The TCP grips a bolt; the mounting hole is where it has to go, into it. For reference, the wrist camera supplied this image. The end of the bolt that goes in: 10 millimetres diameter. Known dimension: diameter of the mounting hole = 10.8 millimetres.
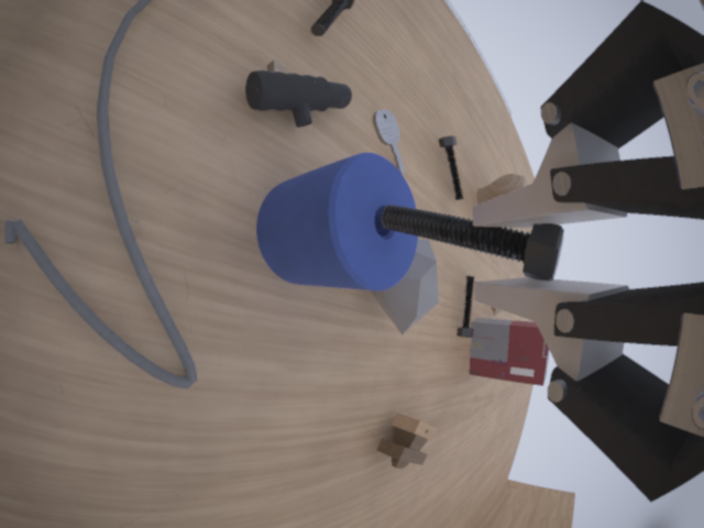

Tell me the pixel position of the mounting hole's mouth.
[385, 222]
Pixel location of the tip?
[387, 216]
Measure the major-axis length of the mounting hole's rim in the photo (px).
28 px
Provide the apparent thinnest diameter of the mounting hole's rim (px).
17 px
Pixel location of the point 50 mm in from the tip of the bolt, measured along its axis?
[516, 245]
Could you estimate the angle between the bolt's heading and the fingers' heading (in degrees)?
36°
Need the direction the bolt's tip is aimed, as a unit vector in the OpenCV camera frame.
[-0.71, -0.25, 0.66]
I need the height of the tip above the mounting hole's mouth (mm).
1.3 mm
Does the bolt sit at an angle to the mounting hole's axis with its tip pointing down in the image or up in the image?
Up
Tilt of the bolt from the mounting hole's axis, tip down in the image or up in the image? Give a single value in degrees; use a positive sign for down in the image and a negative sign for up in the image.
-15
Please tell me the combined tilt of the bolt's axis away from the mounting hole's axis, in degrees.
15°
